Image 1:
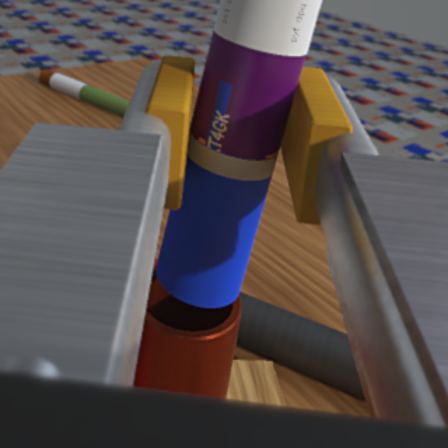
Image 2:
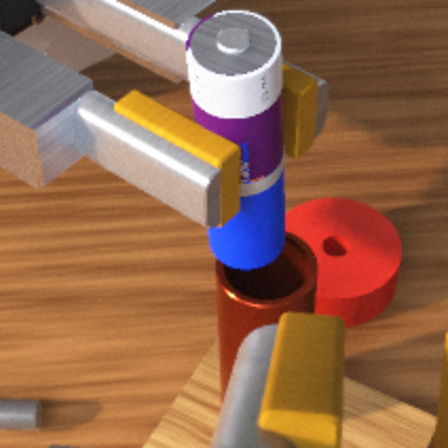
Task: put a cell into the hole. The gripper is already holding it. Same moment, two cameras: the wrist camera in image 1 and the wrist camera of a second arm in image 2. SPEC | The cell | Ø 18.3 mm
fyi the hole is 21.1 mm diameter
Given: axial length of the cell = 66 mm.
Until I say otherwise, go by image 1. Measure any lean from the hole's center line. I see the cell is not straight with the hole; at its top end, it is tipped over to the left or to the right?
It is tipped to the right.
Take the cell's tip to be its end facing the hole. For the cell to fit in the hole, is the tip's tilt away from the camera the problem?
No
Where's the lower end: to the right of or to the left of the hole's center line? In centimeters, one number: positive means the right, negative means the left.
0.18
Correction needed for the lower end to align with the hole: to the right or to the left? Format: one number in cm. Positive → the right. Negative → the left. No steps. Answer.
-0.18
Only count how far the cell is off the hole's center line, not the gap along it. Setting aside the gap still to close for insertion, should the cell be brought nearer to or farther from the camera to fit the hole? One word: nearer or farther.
farther
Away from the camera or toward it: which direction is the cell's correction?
Away from the camera.
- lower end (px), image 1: (197, 278)
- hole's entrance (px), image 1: (186, 295)
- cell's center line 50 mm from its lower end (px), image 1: (255, 57)
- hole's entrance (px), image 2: (266, 265)
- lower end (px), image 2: (247, 238)
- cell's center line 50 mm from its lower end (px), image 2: (237, 96)
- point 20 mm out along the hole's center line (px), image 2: (267, 210)
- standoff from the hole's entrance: 0.84 cm
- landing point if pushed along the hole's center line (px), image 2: (247, 260)
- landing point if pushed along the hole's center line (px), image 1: (192, 311)
